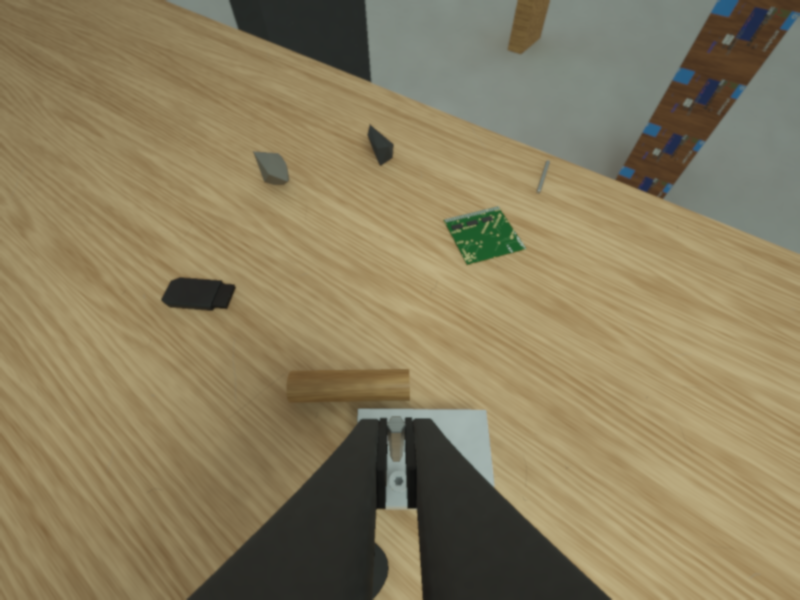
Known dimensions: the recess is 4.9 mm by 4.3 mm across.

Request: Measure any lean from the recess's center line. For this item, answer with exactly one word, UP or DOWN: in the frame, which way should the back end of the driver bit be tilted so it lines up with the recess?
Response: UP

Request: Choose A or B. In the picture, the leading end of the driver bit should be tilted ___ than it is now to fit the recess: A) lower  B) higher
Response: A

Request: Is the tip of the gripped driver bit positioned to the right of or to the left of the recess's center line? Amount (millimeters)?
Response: right, 0.4 mm

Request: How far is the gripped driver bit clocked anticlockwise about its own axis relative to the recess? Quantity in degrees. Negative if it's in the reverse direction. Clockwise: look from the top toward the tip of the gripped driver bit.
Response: 1

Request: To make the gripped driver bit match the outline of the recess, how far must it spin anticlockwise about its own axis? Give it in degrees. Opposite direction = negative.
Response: -1

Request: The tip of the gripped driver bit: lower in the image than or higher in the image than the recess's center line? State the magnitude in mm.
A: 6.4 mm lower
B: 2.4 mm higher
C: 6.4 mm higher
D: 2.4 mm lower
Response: D

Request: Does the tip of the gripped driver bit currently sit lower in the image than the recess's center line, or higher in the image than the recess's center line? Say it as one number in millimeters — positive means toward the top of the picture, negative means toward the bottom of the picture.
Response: -2.4

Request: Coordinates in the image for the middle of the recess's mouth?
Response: x=398, y=480

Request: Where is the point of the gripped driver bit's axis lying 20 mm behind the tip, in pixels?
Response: x=396, y=445

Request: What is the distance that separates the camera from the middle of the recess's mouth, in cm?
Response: 22.1 cm

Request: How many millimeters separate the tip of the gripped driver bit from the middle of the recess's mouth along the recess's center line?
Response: Hard to tell from nearly end-on: about 69 to 92 mm. A side view would settle it.

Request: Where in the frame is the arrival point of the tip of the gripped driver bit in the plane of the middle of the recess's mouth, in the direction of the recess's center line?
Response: x=399, y=486
